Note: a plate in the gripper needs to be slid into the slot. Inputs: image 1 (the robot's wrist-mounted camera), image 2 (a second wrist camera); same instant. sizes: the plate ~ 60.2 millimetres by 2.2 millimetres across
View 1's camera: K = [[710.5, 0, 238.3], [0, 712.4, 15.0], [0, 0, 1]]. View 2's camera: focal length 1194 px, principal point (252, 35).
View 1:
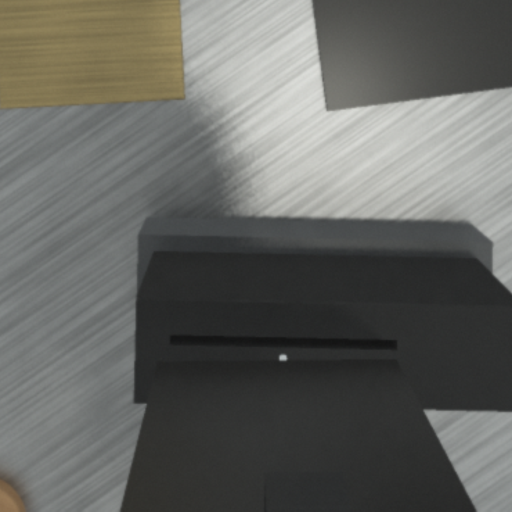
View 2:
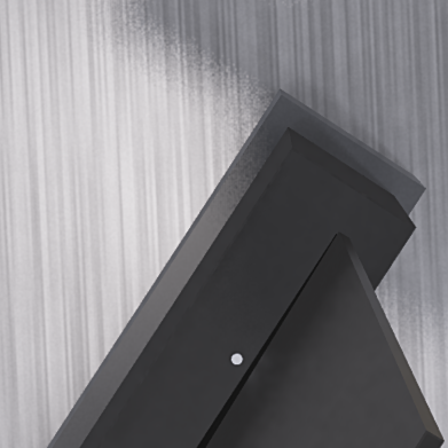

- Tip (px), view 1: (277, 364)
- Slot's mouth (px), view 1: (283, 342)
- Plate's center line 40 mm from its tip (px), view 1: (289, 454)
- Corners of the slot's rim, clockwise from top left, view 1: (169, 334), (397, 339), (397, 350), (169, 345)
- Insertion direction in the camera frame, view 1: [0.00, 0.01, 1.00]
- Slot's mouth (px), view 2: (255, 370)
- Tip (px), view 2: (257, 375)
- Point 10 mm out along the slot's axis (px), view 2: (254, 387)
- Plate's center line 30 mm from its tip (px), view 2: (262, 439)
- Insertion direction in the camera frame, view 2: [0.01, -0.02, 1.00]
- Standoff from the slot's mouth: 10 mm
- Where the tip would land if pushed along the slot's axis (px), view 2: (257, 358)
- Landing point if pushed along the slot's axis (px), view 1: (274, 345)

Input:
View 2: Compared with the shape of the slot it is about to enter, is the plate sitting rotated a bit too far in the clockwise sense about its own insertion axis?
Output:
No

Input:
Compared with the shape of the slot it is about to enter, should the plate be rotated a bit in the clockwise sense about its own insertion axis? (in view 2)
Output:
Yes

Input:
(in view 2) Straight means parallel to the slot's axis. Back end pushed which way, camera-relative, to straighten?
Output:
Toward the camera.

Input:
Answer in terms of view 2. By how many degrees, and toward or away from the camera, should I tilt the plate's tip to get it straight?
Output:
2 degrees, away from the camera.

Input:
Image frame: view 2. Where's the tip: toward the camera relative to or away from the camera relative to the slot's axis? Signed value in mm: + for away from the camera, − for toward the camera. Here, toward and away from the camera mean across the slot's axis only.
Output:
-2

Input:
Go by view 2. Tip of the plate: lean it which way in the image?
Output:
Right

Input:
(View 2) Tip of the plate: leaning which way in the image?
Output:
Left

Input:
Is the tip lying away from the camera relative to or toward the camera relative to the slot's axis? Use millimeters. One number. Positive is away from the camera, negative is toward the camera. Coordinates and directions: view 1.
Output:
1

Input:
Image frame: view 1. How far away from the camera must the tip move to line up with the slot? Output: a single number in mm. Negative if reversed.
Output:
-1
